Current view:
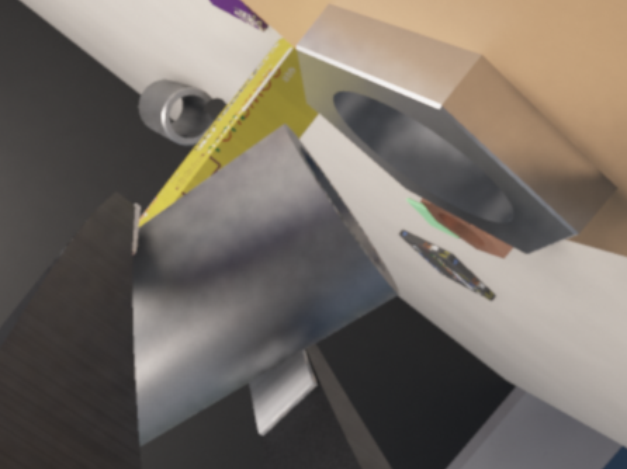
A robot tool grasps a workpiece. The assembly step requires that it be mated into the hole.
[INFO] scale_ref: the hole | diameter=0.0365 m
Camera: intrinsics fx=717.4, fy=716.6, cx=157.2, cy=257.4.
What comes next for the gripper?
Swing the workpiece's back end 19° right and 10° towards the camera, pivoting on its tip. Move the workpiece 4.8 mm right and 5.6 mm away from the camera. Then push it straight in.
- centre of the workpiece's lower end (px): (341, 207)
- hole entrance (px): (418, 157)
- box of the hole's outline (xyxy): [333, 91, 513, 222]
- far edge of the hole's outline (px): (403, 174)
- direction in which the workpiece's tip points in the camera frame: [0.79, -0.54, -0.30]
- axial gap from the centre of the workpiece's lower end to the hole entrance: 15.2 mm
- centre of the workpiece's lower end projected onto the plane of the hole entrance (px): (400, 134)
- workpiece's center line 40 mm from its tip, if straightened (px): (195, 391)
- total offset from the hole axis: 7.4 mm
